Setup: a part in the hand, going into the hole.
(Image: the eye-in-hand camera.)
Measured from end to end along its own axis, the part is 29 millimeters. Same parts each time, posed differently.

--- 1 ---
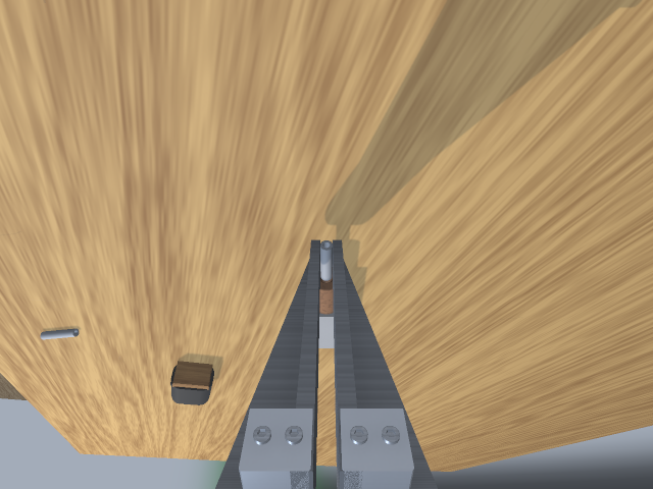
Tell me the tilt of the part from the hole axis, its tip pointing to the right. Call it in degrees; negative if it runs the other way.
0

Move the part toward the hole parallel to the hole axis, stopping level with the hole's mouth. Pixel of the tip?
[326, 277]

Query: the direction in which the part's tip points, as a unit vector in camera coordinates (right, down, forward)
[0.00, 0.59, 0.81]

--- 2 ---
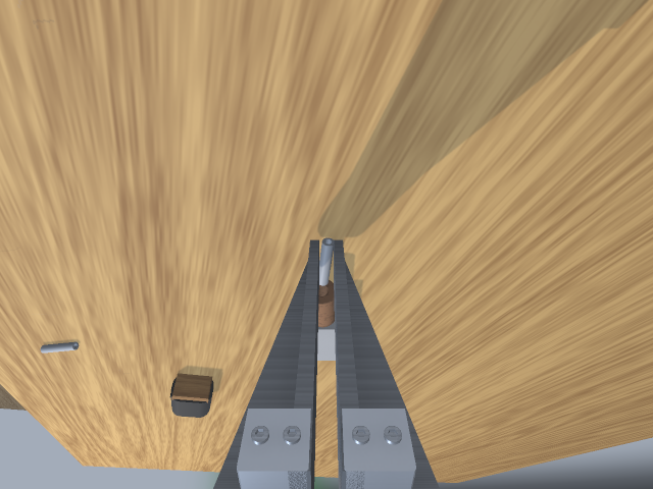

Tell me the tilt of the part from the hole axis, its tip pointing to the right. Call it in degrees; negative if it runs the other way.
-7

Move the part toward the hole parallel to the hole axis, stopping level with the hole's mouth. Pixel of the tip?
[322, 288]

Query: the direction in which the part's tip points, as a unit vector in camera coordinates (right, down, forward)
[-0.11, 0.74, 0.66]

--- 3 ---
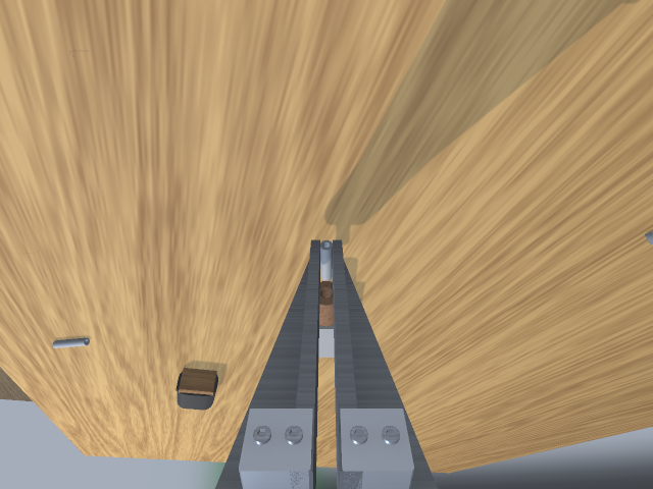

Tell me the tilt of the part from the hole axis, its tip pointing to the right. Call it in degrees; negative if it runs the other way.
0

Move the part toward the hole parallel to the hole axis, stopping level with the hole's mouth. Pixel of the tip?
[326, 292]

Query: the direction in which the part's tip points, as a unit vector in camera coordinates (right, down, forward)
[0.00, 0.60, 0.80]

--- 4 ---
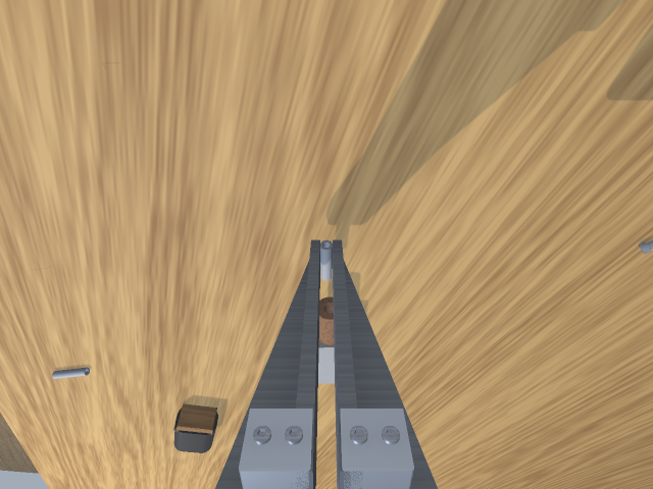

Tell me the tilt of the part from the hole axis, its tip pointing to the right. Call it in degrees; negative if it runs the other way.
0

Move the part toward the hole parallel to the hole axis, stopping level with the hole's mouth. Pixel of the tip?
[326, 305]

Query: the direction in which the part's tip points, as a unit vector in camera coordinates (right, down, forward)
[0.00, 0.60, 0.80]

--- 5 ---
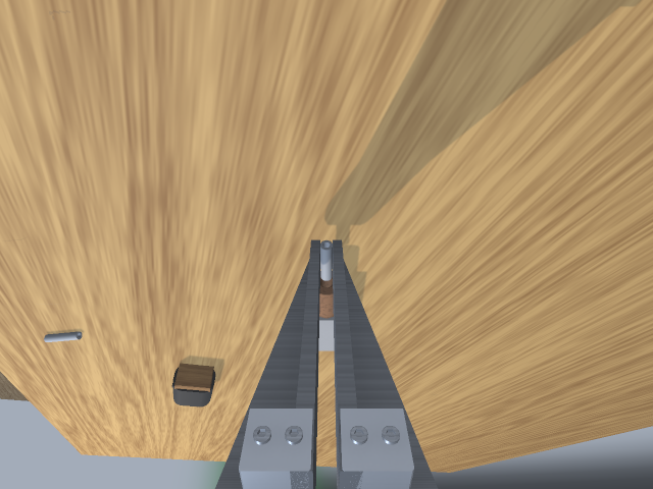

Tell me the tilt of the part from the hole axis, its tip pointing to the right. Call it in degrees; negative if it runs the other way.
0

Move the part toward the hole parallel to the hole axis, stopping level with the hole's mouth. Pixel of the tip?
[326, 282]

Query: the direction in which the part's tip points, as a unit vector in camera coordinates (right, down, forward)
[0.00, 0.60, 0.80]

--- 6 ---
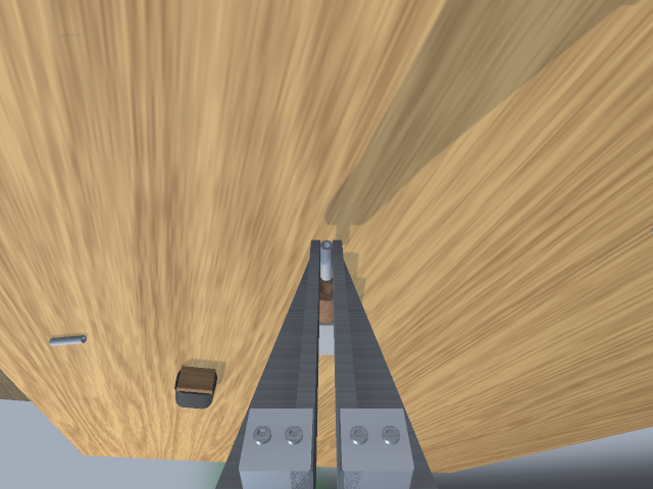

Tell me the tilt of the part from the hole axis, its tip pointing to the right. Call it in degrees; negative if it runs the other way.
0

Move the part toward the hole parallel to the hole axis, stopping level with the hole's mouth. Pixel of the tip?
[326, 288]

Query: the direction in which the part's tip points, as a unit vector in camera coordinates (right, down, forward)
[0.00, 0.60, 0.80]

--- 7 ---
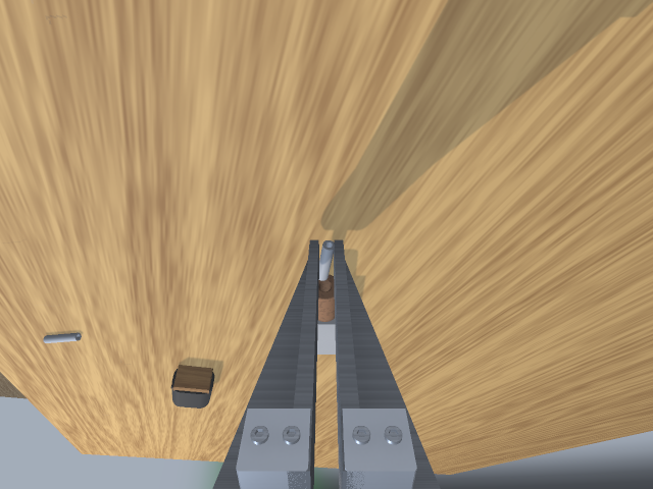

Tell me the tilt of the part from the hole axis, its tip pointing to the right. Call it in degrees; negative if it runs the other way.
-7

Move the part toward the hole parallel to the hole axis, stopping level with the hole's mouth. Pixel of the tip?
[322, 282]

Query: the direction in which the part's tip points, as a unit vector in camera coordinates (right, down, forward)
[-0.12, 0.59, 0.80]

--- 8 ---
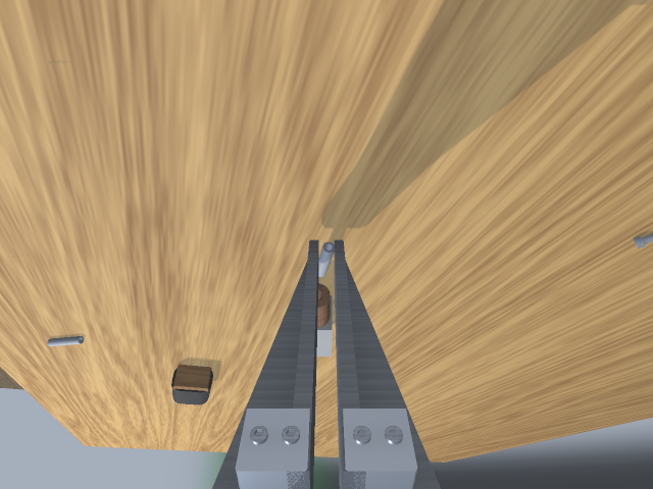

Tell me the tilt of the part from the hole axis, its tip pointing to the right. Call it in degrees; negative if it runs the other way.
-9

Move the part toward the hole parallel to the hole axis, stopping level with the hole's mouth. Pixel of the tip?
[321, 290]

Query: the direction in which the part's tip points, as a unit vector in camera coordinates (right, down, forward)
[-0.16, 0.49, 0.86]
